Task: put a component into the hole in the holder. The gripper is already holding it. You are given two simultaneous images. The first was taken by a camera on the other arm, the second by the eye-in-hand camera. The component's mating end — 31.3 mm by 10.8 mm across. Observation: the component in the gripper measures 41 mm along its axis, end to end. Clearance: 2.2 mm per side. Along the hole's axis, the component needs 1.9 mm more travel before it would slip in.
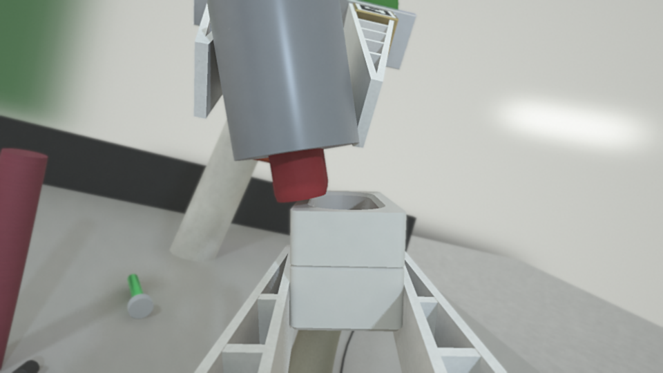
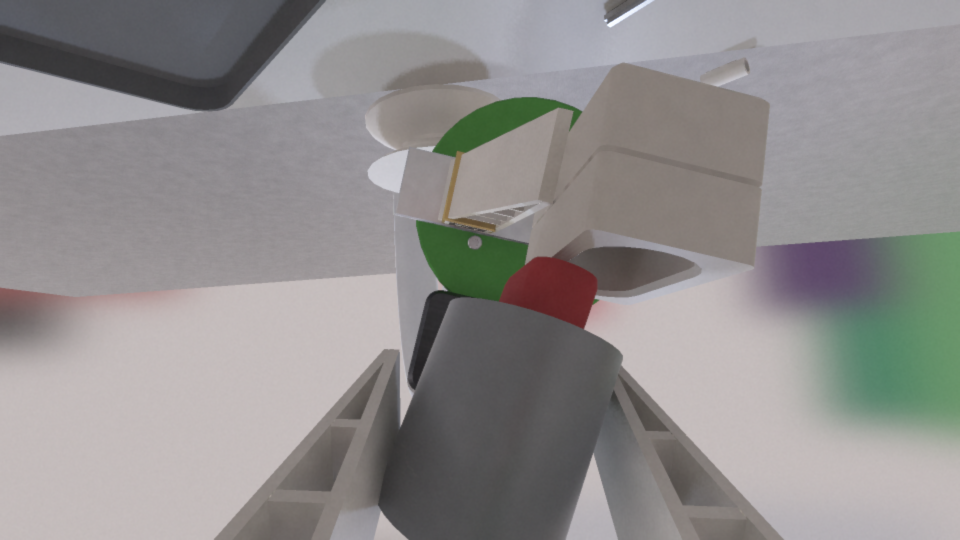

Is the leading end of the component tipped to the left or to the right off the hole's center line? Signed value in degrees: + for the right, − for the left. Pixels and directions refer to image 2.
9
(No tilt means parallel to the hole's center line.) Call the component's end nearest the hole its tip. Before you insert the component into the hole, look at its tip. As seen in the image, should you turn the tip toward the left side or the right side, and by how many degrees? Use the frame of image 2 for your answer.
The left side, 9 degrees
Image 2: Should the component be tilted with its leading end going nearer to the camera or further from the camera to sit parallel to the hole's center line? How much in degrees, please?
2 degrees nearer
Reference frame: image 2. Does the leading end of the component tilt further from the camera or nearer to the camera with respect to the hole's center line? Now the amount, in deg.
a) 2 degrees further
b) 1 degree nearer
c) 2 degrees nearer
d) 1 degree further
a
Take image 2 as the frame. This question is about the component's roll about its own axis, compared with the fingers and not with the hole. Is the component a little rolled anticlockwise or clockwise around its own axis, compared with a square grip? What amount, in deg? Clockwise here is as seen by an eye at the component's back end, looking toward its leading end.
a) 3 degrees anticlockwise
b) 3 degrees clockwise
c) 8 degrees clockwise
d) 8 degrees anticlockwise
c
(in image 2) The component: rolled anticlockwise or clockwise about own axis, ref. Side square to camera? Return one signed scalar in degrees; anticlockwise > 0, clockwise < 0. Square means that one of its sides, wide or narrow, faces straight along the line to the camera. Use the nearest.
-11
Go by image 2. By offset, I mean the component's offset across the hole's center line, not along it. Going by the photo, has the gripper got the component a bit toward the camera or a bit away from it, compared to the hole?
A bit away from the camera, 2.1 mm.
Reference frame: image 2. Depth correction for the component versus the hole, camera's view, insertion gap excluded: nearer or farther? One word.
nearer
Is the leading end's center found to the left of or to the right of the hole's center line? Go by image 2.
Left
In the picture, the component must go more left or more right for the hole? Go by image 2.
More right
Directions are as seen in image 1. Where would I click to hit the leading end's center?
(305, 192)
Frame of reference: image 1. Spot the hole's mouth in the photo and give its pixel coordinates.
(344, 198)
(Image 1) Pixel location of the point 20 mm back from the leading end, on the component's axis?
(292, 107)
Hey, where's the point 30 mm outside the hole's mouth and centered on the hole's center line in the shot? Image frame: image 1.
(347, 76)
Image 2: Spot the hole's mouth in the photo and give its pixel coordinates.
(612, 276)
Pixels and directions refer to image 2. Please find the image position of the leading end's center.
(548, 279)
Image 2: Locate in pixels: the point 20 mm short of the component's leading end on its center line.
(507, 392)
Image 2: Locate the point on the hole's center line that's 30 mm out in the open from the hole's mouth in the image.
(584, 465)
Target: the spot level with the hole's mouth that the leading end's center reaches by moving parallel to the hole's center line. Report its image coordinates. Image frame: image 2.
(550, 269)
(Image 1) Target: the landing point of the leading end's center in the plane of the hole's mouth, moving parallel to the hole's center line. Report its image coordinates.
(305, 200)
